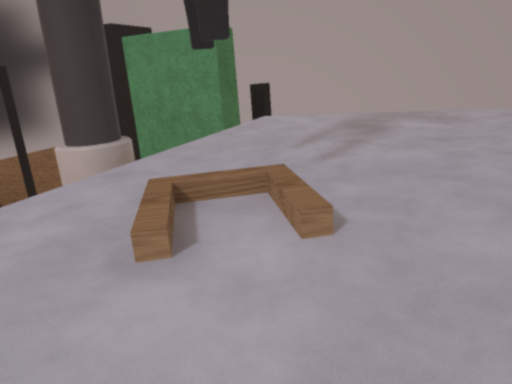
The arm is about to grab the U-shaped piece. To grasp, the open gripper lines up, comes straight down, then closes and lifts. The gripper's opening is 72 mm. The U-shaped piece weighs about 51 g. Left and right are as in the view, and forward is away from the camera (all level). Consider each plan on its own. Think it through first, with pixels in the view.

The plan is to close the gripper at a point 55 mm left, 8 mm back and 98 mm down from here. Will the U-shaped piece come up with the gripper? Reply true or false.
Open fingertips: (147, 181) and (144, 208)
Their height above the table: 9 mm
Way in: a finger hits the U-shaped piece at (142, 198).
Answer: false

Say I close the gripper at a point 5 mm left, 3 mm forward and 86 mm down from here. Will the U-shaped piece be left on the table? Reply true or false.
Open fingertips: (209, 159) and (222, 179)
Their height above the table: 21 mm
Way in: clear.
Between the pads: nothing. They close 5 mm short of it.
Answer: true

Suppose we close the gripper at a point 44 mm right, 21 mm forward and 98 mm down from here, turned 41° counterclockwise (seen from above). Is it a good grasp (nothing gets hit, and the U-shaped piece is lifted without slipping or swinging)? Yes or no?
Open fingertips: (244, 169) and (320, 176)
Their height above the table: 9 mm
Way in: clear.
The fingers overlap it by 7 mm from their tips.
They meet a corner or a slope.
That's too steep for friction to hold.
Answer: No
